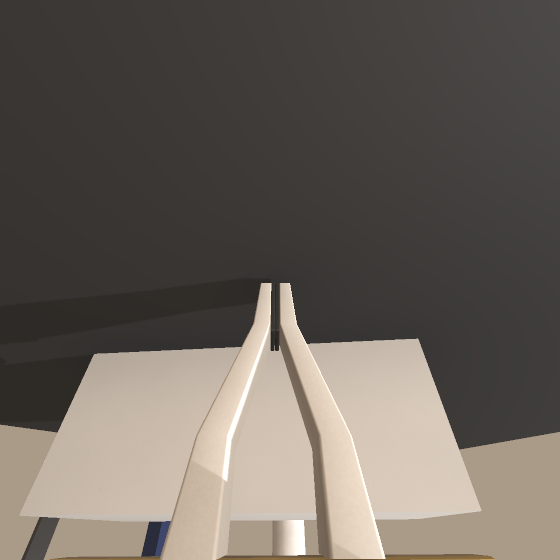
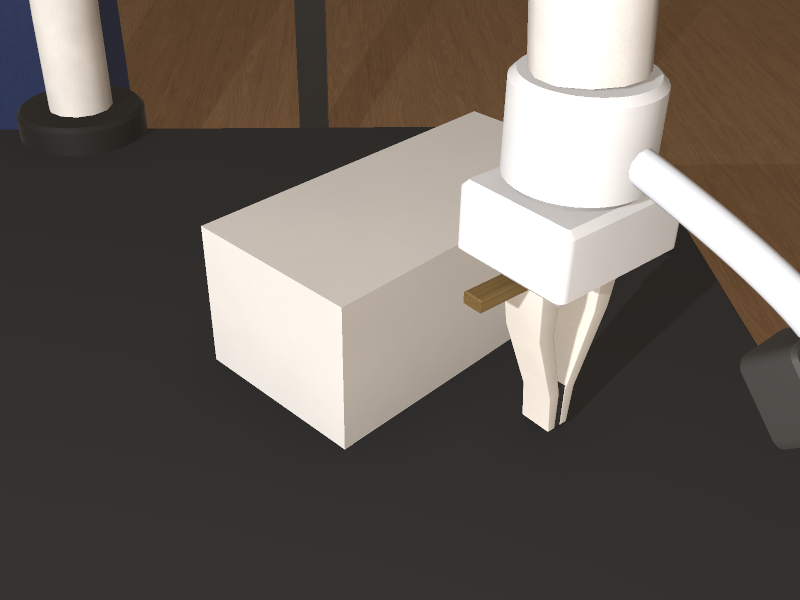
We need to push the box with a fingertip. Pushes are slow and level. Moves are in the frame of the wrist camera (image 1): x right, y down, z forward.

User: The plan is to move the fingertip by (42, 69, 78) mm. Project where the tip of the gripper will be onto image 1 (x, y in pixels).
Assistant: (335, 386)

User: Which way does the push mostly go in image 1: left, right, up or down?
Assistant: down

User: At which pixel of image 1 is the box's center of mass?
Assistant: (258, 438)

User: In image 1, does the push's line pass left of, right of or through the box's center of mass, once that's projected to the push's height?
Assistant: Right of it

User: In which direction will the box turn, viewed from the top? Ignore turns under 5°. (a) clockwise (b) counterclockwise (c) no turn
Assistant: a
